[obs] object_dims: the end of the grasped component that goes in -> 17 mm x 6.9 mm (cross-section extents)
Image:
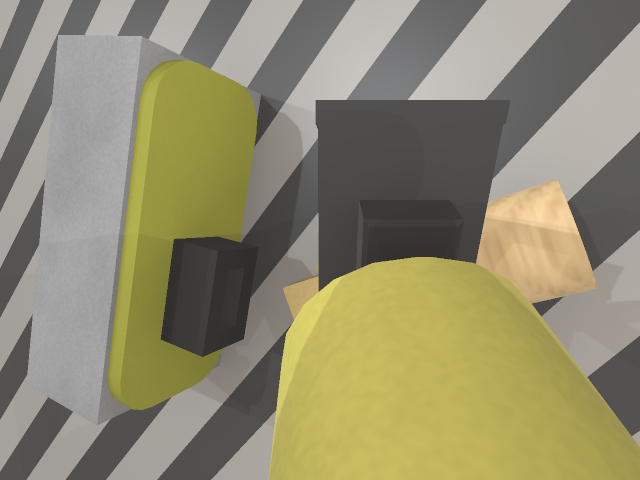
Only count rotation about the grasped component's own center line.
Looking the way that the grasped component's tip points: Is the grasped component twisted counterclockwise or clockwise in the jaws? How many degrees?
Clockwise, 19°
